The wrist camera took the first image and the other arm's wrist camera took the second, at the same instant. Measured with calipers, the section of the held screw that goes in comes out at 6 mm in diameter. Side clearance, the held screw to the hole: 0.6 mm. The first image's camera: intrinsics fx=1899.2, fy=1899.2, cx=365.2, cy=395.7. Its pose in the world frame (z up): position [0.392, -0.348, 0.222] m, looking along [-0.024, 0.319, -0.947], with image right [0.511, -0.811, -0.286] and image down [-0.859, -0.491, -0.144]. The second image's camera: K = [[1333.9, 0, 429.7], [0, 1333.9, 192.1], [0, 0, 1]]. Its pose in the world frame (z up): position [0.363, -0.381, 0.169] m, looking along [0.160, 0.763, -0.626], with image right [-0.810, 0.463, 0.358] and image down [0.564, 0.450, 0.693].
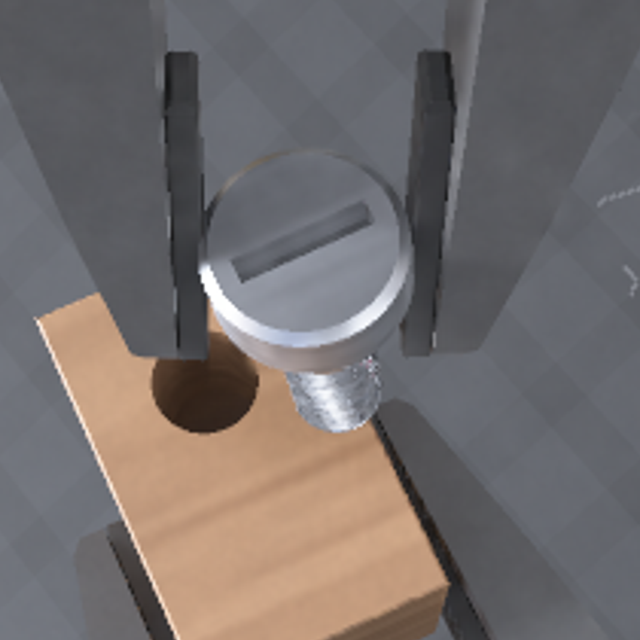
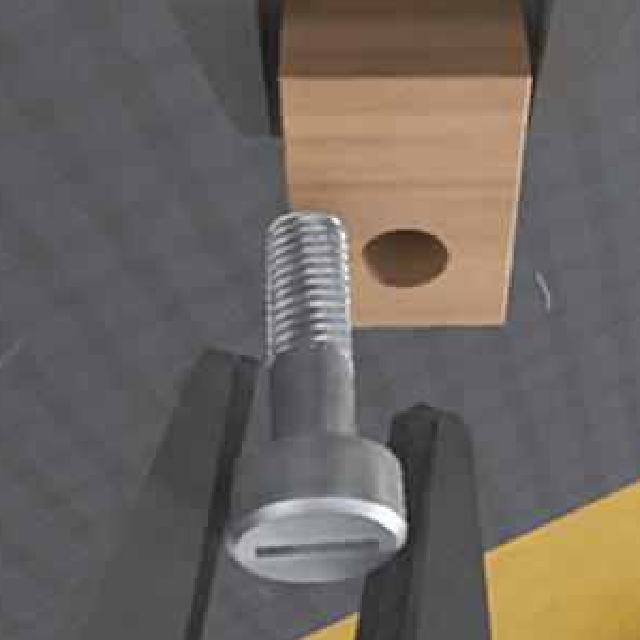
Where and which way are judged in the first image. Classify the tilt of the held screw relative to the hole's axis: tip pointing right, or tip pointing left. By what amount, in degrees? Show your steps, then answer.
Tip at [337, 391]
20 mm back along its center line: [312, 279]
If it were straight, that would be at [336, 292]
The difference has a component of 21.9 px left
At about 18.05 px/mm, that's 21.9 / 18.05 = 1.2 mm
Its tail end leans asin(1.2 / 20) = 3° that way, so its tip points right
Answer: Right, 3°

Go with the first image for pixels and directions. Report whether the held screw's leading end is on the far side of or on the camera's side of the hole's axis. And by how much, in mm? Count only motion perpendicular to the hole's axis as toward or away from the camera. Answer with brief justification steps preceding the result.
The first image: tip at [337, 391], hole at [204, 381]
The second image: tip at [305, 232], hole at [404, 259]
Let g be the gap along the axis, d the offset away from the first image's camera, and s the offset to the right in the first image
s ≈ 8.6 mm
In the first image it looks -2.8 mm out along the axis: 0.29 g + 0.95 d - 0.11 s = -2.8
In the second image it looks -2.3 mm out along the axis: 0.76 g + 0.62 d - 0.21 s = -2.3
Solving: g = 1.3 mm, d = -2.3 mm
Answer: Camera's side, 2.3 mm

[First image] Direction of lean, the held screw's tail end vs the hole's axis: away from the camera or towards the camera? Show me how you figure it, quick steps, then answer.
Tip at [337, 391]
20 mm back along its center line: [312, 279]
If it were straight, that would be at [336, 292]
The difference has a component of 16.2 px away from the camera
At about 17.11 px/mm, that's 16.2 / 17.11 = 0.9 mm
Its tail end leans asin(0.9 / 20) = 3° that way, so its tip points towards the camera
Answer: Away

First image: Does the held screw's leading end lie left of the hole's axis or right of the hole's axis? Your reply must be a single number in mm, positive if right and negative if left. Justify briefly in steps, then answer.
Tip at [337, 391], hole at [204, 381]
Gap along the axis ≈ 1.2 mm
Pushed straight in, it lands at [337, 396]
Its miss has a component of 129.7 px right
Scale that way ≈ 15.14 px/mm
Offset = 129.7 / 15.14 = 8.6 mm
Answer: 8.6
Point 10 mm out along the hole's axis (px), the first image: [193, 336]
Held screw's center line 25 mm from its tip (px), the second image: [316, 540]
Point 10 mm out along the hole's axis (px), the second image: [408, 361]
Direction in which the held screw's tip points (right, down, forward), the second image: [-0.09, -0.76, 0.64]
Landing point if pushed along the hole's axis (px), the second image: [306, 220]

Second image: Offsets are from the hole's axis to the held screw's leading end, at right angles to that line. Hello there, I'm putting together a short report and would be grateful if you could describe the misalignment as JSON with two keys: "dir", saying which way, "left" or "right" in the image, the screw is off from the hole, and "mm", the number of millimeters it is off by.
{"dir": "left", "mm": 7.6}

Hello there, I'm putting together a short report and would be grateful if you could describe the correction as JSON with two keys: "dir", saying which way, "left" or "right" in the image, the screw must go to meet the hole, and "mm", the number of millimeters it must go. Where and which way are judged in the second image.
{"dir": "right", "mm": 7.6}
